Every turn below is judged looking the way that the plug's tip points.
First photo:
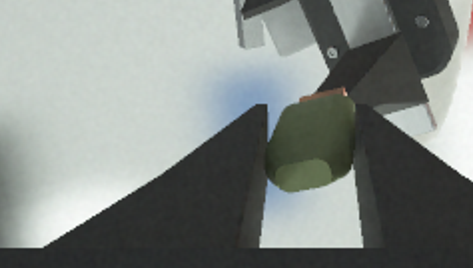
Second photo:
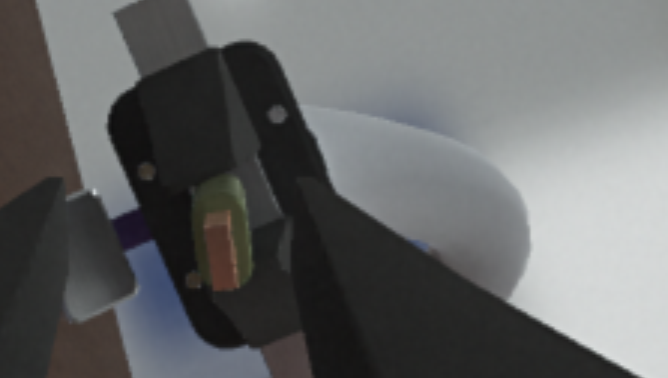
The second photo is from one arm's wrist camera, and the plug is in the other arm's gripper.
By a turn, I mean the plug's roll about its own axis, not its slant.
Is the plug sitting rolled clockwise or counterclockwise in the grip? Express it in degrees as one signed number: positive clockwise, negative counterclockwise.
-16
